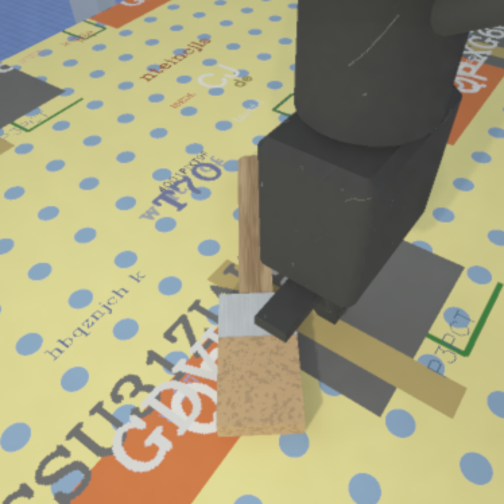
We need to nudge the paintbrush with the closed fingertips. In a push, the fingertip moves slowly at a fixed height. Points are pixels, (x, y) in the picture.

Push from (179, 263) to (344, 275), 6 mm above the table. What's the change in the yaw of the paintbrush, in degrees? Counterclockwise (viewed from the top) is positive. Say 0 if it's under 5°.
-44

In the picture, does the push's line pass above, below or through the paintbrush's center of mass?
Above it

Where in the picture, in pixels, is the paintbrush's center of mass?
(255, 290)
